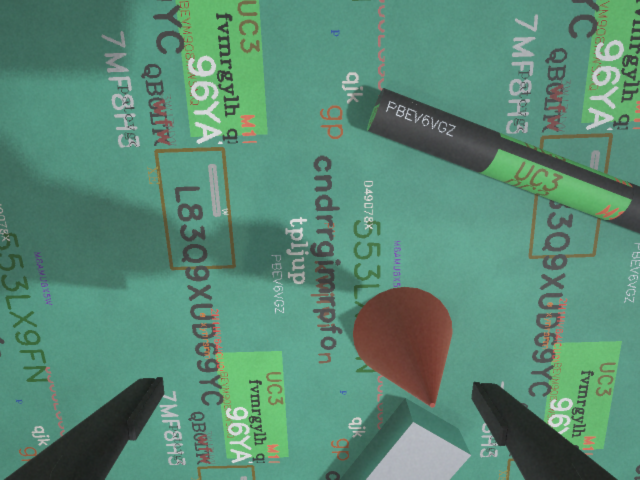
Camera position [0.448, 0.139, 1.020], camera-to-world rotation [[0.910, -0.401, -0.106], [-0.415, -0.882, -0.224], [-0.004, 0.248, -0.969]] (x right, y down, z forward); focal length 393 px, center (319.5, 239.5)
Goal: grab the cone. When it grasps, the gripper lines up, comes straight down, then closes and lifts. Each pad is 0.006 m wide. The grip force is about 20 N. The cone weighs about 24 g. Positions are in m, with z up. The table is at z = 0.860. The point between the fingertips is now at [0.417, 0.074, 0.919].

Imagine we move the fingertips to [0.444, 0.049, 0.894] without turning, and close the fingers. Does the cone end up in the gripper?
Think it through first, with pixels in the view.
Open fingertips: [289, 372] and [539, 375]
Their height above the table: 0.034 m
Way in: clear.
The fingers overlap it by 0.015 m from their tips.
Width at the pads: 0.013 m
Once gripped, the pads press on it about 25° from head-on.
Weight: about 24 g
Center of mass: [408, 348], 0.001 m horizontally from the middle of where it's gripped
The pads can hold that.
Answer: Yes.

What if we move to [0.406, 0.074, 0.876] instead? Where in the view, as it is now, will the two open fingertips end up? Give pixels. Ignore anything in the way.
[181, 330] and [406, 333]

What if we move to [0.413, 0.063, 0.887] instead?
[201, 363] and [439, 367]
